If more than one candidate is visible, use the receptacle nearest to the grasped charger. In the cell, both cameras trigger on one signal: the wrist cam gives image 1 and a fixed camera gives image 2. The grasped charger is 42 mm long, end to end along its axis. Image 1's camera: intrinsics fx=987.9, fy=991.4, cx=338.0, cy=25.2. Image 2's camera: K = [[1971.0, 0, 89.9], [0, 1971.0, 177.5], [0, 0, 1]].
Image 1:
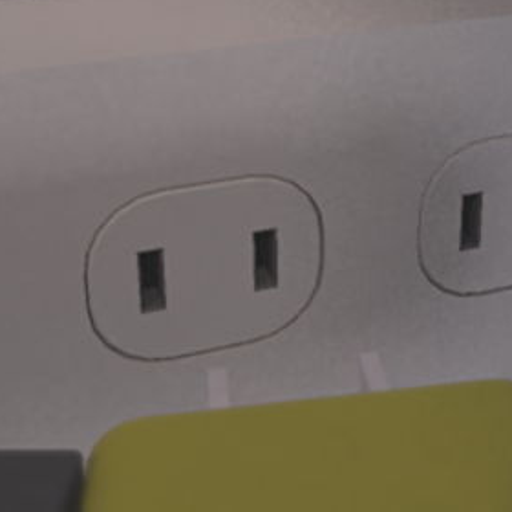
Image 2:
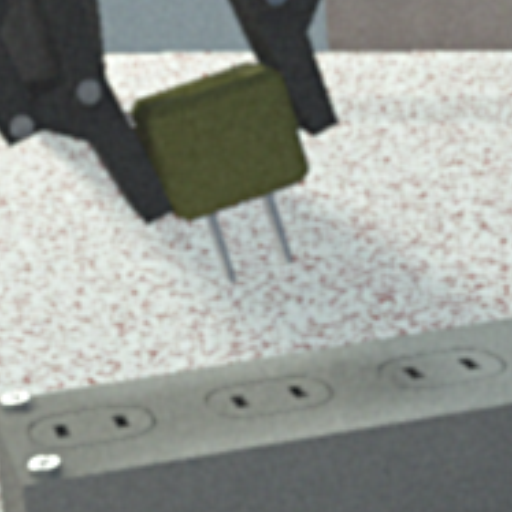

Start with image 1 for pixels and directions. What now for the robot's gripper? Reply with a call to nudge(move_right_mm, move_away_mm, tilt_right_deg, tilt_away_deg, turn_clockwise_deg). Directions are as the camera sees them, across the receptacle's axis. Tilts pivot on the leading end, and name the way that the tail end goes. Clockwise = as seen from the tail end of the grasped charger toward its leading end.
nudge(-2.4, 3.0, 9, 8, 0)
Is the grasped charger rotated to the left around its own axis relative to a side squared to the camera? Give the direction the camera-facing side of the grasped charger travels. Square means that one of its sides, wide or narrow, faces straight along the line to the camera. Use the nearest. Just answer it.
No
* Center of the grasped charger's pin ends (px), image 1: (293, 390)
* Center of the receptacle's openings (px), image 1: (209, 270)
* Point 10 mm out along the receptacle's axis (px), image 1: (232, 321)
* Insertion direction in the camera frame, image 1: [-0.34, -0.29, 0.89]
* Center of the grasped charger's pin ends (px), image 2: (259, 271)
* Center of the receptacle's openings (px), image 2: (268, 396)
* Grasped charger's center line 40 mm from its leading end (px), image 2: (203, 91)
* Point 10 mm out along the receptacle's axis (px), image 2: (264, 351)
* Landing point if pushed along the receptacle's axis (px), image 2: (270, 390)
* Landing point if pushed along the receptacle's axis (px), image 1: (220, 238)
